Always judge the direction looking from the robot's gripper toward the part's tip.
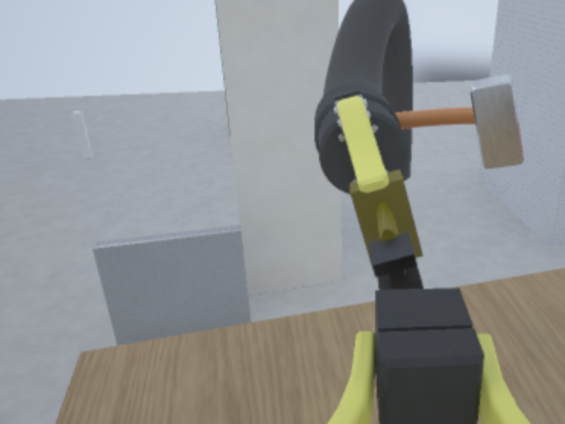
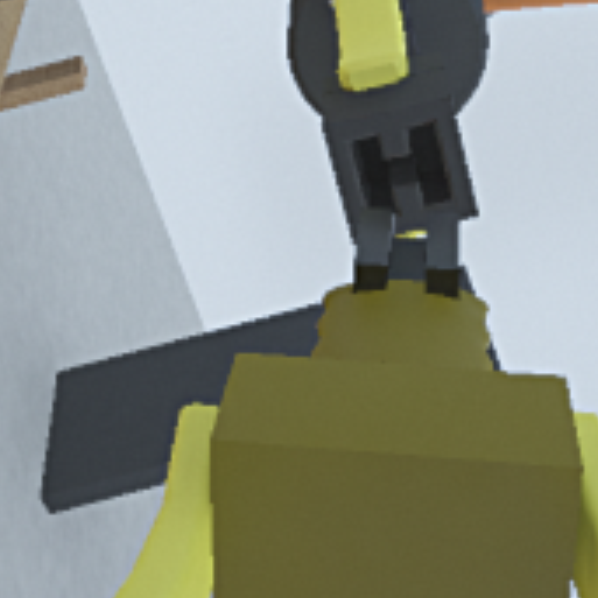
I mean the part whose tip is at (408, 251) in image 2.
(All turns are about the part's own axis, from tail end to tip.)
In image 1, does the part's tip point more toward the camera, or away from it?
toward
